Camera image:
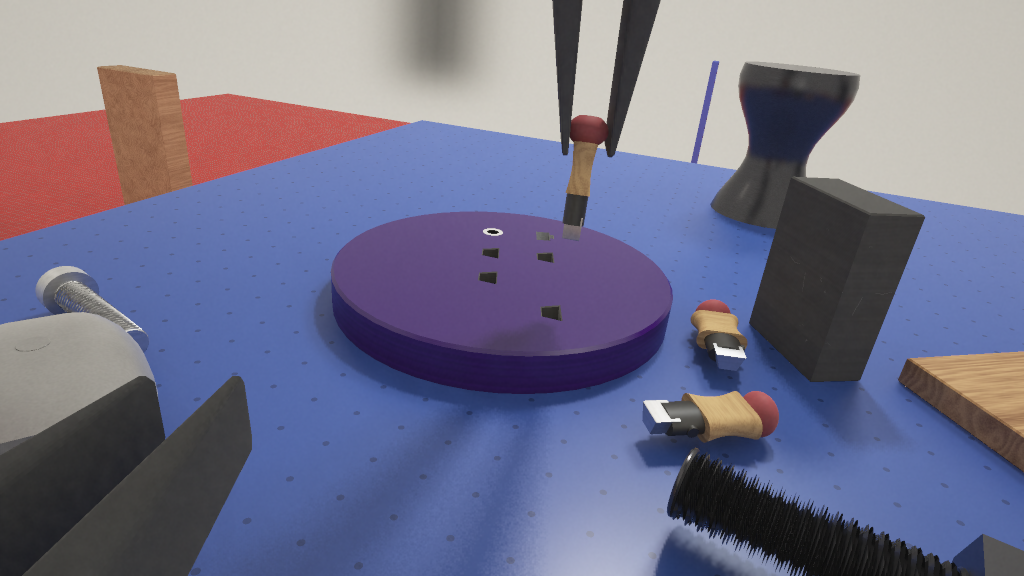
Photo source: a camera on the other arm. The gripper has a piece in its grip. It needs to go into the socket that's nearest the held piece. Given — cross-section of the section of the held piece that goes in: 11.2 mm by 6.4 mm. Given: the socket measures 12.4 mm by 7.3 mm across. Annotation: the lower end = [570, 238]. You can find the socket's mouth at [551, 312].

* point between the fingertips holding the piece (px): [586, 148]
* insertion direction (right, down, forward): [-0.08, 0.90, 0.43]
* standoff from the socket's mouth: 31.1 mm
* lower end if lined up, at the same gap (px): [560, 238]
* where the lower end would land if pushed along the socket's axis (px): [560, 312]

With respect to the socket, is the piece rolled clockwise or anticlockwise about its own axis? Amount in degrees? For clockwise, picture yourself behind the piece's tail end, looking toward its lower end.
7.4° clockwise

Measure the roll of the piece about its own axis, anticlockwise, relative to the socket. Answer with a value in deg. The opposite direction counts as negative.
-7.4

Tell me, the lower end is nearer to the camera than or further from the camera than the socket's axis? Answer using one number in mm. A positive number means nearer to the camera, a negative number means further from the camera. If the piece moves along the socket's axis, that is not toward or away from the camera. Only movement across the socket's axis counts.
-0.8

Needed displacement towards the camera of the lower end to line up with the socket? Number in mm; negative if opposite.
0.8

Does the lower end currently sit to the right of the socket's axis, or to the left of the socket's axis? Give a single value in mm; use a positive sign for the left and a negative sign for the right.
-3.8

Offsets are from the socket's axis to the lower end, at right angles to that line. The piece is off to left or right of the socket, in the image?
Right

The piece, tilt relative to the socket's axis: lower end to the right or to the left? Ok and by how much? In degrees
1.5° left

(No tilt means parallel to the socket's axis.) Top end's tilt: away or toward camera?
away

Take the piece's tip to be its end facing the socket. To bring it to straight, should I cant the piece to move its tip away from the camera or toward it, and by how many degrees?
Tip away from the camera, 15.3°
